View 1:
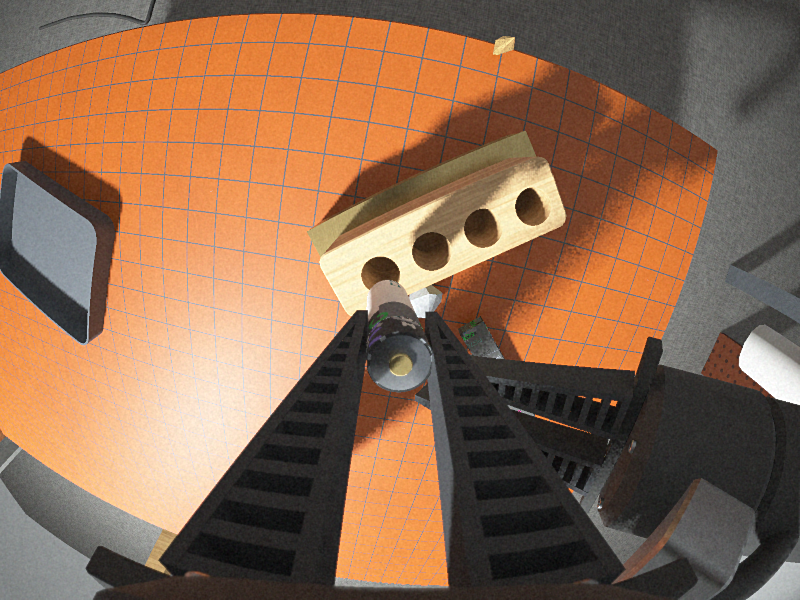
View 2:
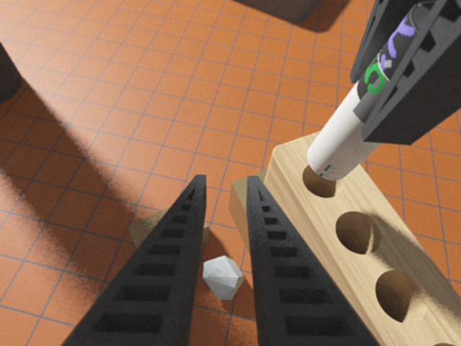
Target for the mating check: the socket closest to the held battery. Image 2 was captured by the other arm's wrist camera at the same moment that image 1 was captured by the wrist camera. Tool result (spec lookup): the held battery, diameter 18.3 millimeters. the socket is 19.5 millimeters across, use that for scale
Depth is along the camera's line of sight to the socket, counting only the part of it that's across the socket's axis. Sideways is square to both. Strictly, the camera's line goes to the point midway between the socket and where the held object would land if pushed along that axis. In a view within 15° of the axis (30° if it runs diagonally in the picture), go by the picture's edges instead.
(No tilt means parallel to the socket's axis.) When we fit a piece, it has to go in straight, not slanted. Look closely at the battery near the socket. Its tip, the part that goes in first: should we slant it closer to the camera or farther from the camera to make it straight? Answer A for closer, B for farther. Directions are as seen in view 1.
A

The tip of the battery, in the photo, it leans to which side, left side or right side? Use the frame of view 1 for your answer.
left

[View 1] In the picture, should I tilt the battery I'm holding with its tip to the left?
No

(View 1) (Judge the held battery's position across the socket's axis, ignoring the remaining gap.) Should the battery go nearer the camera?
Yes

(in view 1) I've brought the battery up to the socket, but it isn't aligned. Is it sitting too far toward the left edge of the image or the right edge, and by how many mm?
The right edge, 4.7 mm

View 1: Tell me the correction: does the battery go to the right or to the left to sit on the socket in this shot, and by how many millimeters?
To the left, 4.7 millimeters
